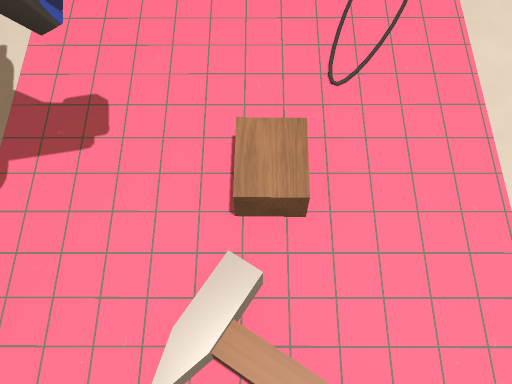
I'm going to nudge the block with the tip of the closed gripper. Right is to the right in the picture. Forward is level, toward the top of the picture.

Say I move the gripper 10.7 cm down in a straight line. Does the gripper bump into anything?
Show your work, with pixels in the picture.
Path of the gripper's tip: (52, 17) to (111, 137)
Height above the table: 13.8 cm to 3.1 cm
Nothing is in the way.
Answer: No
